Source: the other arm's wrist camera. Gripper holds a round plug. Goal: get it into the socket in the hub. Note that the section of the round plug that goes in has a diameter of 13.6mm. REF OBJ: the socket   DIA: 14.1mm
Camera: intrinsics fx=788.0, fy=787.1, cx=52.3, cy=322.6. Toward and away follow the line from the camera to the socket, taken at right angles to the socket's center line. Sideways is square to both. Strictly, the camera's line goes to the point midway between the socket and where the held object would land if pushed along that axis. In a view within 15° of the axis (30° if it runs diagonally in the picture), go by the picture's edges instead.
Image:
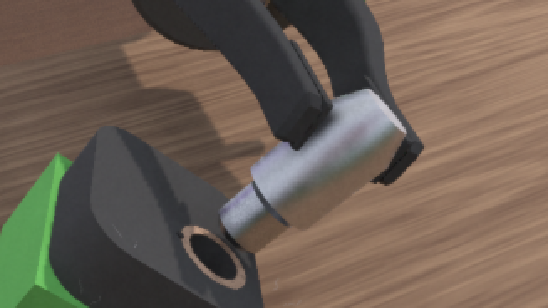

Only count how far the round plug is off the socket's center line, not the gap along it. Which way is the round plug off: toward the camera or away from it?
Away from the camera, 7.2 mm.
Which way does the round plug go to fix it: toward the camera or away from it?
Toward the camera, 7.2 mm.
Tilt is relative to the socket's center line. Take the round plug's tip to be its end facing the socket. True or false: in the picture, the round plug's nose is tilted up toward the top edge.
True
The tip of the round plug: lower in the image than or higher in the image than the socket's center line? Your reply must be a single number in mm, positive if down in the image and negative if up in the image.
-0.3
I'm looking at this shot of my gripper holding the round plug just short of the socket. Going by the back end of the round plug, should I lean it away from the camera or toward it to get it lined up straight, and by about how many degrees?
Toward the camera, 4°
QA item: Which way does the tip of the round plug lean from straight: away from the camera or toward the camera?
The tip leans 4° toward the camera.
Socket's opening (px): (213, 256)
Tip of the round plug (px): (232, 235)
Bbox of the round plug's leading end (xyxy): [218, 219, 246, 251]
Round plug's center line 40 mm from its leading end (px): (378, 117)
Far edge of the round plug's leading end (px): (236, 231)
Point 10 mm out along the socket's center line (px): (243, 227)
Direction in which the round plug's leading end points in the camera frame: [-0.64, 0.56, 0.53]
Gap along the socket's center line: 3.8 mm
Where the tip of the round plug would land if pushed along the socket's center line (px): (221, 246)
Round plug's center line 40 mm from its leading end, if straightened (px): (363, 105)
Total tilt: 7 degrees
